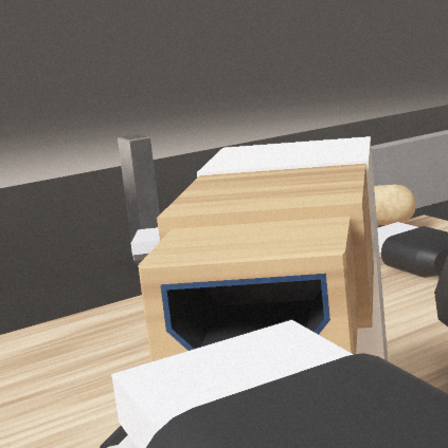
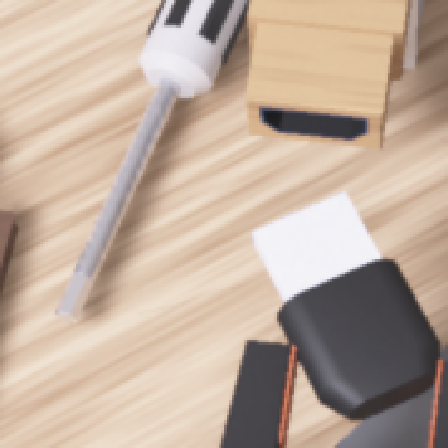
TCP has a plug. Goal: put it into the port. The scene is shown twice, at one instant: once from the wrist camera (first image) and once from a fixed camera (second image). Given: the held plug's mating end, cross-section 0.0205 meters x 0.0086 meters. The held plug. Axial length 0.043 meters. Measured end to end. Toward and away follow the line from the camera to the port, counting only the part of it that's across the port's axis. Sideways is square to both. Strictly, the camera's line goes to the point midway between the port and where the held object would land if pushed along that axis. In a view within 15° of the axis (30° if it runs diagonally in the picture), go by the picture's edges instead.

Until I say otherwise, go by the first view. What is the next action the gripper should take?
Tilt the plug's back end 27.1 deg left and 19.0 deg away from the camera, pivoting on its leading end. Move the plug 0.8 mm right and 1.6 mm away from the camera. Then guide it straight in.
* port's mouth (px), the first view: (246, 316)
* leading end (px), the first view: (211, 382)
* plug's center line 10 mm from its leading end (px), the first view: (247, 414)
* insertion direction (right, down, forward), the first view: [0.03, -0.16, 0.99]
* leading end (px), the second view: (299, 221)
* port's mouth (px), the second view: (314, 124)
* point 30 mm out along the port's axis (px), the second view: (295, 255)
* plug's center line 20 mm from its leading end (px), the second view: (342, 300)
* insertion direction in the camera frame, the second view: [0.12, -0.87, 0.48]
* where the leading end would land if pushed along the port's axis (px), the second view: (314, 120)
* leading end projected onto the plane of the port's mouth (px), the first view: (245, 304)
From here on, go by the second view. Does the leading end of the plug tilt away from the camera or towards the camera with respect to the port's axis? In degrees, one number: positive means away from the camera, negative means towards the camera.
5.9
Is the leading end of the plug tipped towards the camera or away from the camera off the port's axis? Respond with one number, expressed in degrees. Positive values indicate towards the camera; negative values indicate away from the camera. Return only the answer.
-5.9
